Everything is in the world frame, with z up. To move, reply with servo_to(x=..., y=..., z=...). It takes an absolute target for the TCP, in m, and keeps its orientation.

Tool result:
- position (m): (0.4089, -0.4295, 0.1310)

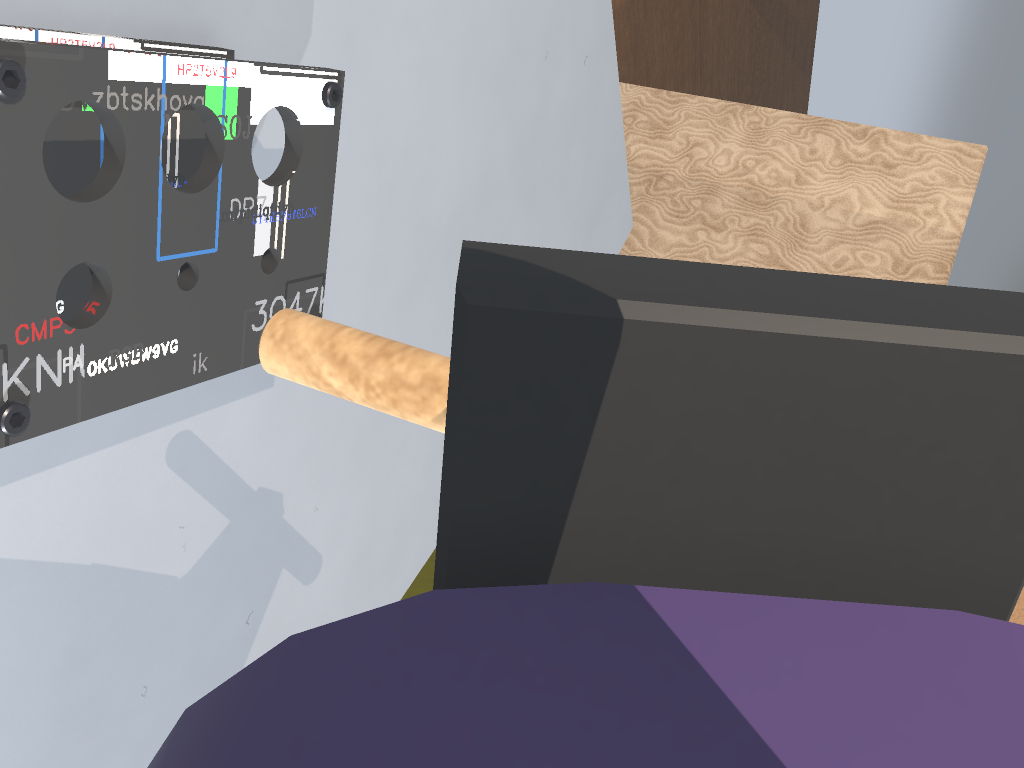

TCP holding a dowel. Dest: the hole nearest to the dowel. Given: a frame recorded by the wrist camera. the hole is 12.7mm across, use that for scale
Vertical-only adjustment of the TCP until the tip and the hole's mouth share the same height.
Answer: servo_to(x=0.4089, y=-0.4295, z=0.0864)
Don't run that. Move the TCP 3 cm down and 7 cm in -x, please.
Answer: servo_to(x=0.3389, y=-0.4295, z=0.1010)
